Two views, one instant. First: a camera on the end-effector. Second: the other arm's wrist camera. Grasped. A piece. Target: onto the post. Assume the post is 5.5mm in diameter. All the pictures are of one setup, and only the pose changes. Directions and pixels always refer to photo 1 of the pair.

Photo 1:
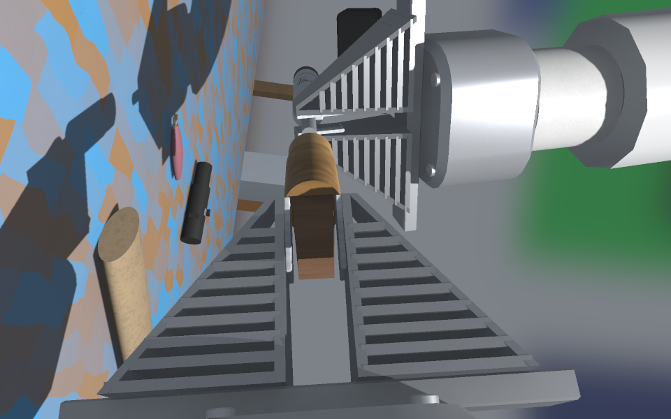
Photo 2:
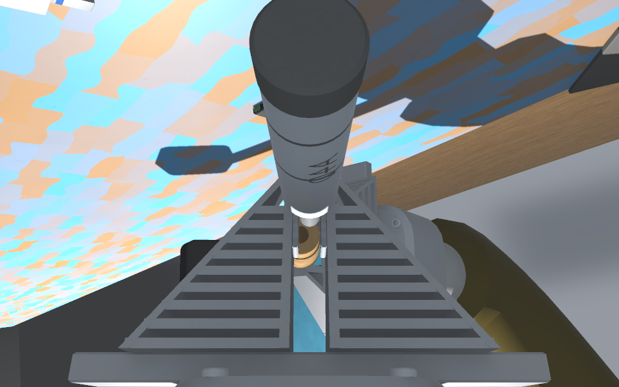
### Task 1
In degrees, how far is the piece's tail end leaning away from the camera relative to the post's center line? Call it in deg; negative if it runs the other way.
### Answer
0

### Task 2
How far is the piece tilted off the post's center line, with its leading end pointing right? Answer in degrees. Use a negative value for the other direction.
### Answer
0

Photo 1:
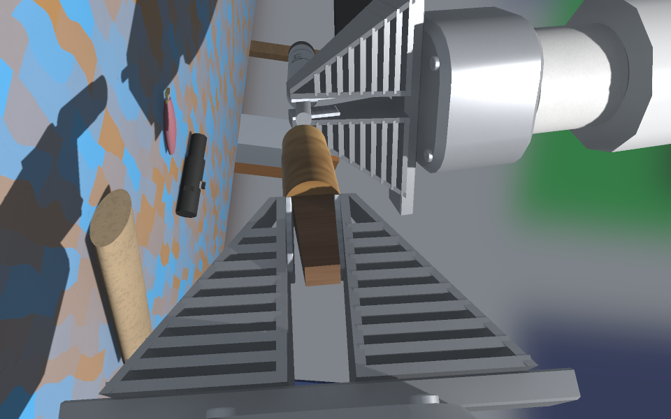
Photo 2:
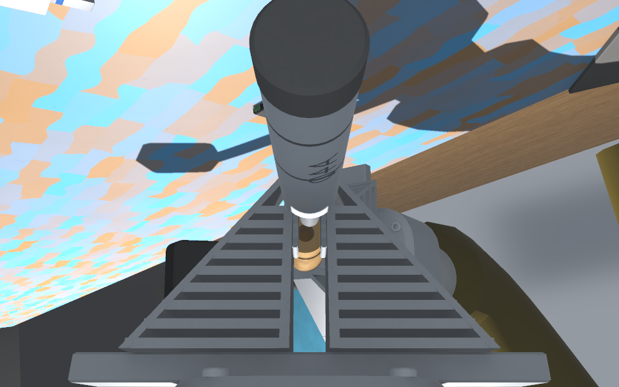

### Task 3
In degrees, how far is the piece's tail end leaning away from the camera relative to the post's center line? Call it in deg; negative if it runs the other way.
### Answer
0

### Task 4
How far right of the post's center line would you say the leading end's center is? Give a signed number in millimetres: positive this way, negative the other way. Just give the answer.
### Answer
0.0

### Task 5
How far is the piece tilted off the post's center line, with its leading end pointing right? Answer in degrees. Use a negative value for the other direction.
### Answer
-3

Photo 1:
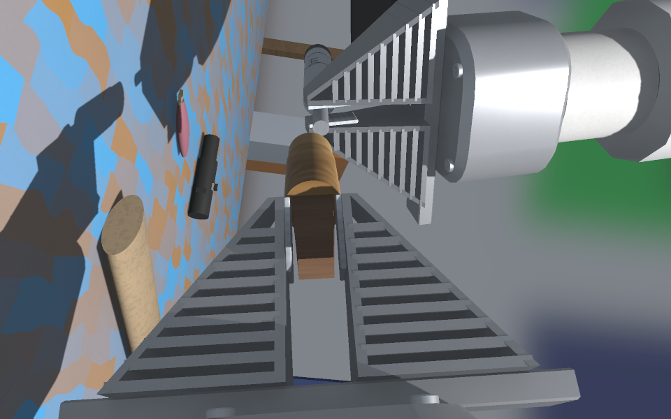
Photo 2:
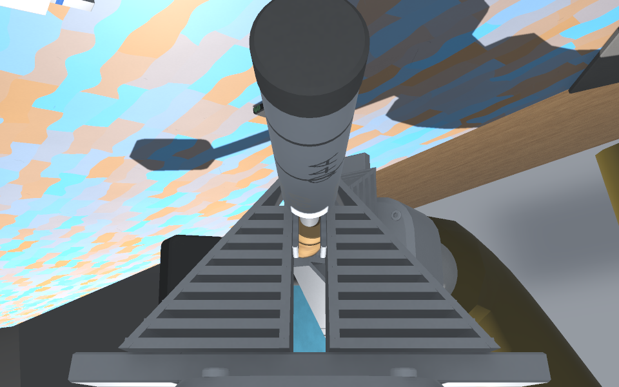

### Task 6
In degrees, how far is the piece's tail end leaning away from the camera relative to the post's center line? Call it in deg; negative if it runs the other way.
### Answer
-4

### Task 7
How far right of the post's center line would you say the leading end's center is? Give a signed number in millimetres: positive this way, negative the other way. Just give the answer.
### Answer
-3.6

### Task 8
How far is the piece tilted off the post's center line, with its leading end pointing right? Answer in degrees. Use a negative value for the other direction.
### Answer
-1
